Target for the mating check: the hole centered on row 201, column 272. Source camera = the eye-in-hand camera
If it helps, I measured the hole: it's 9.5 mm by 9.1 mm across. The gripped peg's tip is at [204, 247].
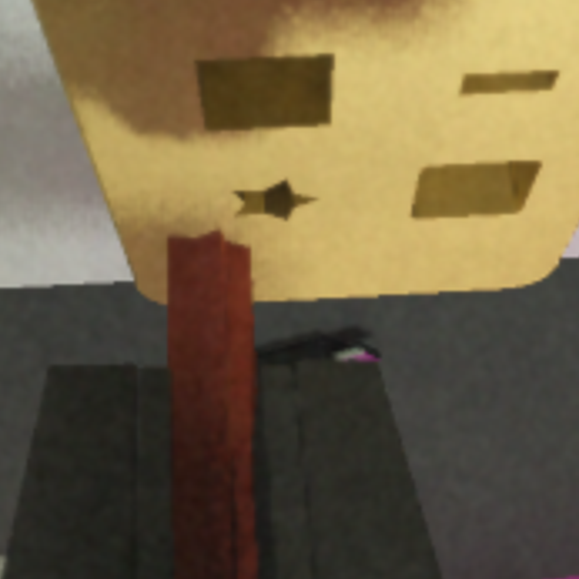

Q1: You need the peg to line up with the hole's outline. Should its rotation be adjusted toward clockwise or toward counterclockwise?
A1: It should be adjusted toward counterclockwise.
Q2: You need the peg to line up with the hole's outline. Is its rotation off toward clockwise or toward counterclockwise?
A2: It's off toward clockwise.
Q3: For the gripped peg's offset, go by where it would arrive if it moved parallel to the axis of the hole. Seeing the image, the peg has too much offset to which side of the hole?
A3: The left
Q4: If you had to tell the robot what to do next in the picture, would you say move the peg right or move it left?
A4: I'd say move it right.
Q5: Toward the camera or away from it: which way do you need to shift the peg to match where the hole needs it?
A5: Away
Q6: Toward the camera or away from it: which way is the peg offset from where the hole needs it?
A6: Toward
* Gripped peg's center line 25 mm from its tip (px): [212, 545]
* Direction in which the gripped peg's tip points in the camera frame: [-0.06, -0.89, 0.45]
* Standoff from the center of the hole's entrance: 9.9 mm
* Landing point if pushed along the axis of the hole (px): [202, 147]
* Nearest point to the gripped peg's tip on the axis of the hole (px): [276, 293]
